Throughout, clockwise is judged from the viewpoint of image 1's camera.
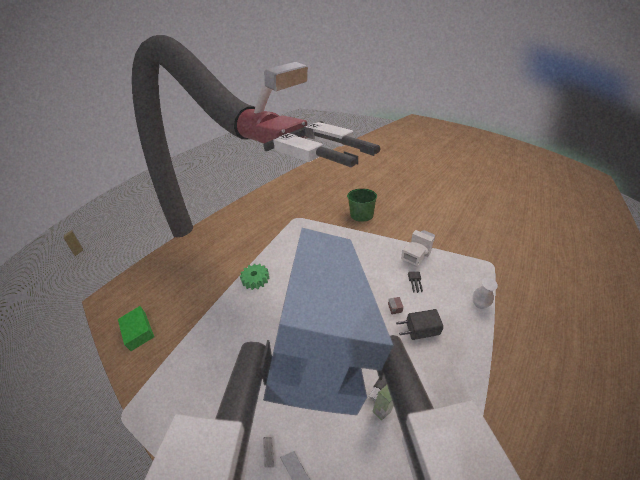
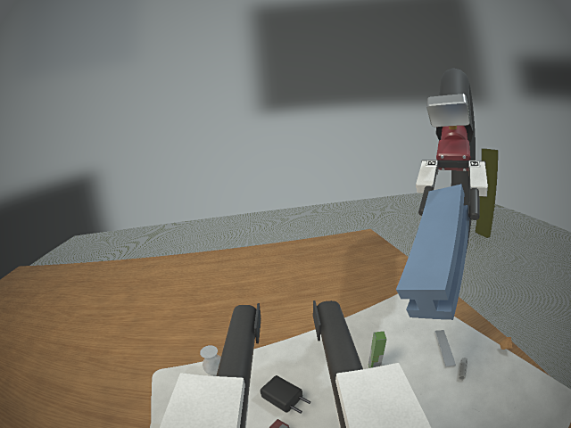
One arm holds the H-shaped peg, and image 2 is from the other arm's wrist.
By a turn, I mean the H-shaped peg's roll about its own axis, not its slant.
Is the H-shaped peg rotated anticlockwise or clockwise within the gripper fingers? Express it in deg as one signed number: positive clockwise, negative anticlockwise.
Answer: +17
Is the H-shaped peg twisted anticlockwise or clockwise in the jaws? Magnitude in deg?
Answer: clockwise, 17 degrees
